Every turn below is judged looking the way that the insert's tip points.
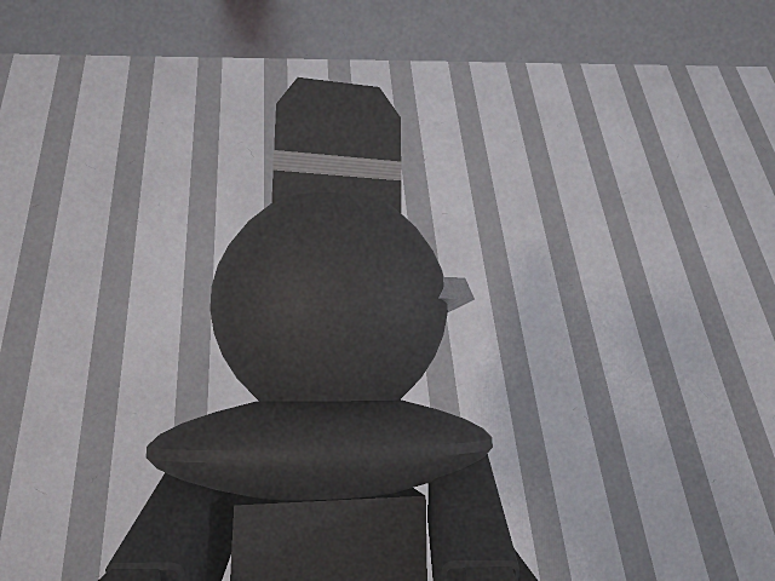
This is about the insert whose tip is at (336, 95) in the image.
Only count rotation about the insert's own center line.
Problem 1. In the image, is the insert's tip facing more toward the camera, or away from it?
away
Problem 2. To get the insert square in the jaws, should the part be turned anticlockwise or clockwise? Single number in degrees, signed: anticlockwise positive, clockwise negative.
12
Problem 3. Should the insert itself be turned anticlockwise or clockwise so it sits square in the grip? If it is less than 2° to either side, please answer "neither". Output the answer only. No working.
anticlockwise
